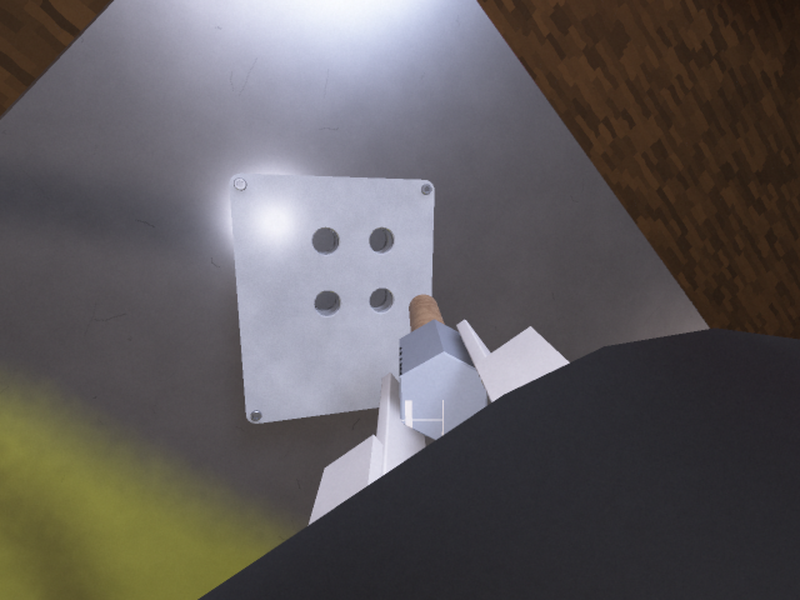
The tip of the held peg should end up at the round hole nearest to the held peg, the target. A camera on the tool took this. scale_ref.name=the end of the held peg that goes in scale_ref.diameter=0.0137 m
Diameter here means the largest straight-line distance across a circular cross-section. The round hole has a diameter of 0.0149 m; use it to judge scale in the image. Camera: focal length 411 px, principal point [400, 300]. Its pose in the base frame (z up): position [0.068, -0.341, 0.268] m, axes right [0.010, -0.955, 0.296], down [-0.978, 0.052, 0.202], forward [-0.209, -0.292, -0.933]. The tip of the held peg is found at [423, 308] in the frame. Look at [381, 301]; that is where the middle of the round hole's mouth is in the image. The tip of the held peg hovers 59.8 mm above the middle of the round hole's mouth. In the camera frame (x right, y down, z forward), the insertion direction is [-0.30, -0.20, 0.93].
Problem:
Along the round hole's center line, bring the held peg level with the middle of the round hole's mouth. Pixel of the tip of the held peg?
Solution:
[388, 286]

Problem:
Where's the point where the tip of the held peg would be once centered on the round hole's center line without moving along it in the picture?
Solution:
[414, 326]

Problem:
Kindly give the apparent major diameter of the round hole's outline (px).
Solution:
24 px

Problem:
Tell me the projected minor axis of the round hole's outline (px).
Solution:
23 px

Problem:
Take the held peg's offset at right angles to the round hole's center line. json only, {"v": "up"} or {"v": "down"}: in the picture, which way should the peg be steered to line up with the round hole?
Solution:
{"v": "down"}

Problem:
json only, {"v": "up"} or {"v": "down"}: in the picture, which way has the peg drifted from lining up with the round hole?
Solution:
{"v": "up"}

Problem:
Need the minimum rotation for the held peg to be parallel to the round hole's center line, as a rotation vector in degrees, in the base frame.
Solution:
[17, 1, 0]

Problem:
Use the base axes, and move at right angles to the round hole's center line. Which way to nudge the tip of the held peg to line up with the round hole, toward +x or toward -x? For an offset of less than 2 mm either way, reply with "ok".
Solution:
-x

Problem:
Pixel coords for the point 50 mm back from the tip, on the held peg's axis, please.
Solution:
[431, 343]

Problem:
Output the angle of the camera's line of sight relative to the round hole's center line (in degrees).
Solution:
19 deg

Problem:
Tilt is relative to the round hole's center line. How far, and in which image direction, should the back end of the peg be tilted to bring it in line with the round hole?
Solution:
17° to the right

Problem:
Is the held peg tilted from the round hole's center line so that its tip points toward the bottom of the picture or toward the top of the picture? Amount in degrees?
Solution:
Up, 1 deg

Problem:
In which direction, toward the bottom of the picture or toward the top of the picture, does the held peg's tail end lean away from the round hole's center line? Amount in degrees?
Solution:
Down, 1 deg

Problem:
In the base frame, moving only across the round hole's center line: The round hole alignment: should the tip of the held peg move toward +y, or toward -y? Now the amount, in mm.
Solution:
+y, 4.4 mm

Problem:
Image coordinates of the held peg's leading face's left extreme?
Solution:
[408, 308]

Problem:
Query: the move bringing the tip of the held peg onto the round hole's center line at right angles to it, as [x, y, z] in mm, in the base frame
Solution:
[-8.7, 4.4, 0.0]

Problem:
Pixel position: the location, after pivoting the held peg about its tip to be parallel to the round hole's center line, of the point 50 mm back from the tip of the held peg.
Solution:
[471, 339]
